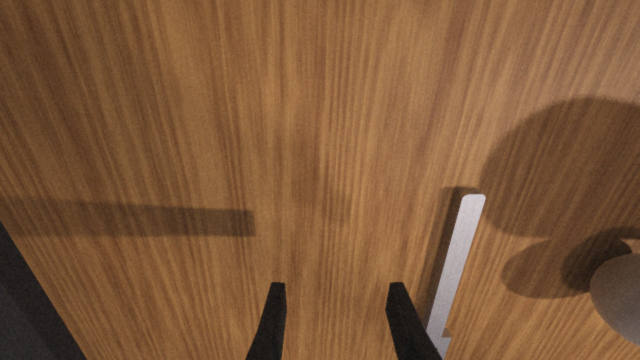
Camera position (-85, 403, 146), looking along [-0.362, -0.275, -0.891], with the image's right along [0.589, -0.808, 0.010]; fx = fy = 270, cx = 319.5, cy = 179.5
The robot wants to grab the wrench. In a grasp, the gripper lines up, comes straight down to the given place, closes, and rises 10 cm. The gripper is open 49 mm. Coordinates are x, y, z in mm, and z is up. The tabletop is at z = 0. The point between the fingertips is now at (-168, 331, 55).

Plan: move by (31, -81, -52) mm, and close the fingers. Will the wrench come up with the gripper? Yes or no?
Yes
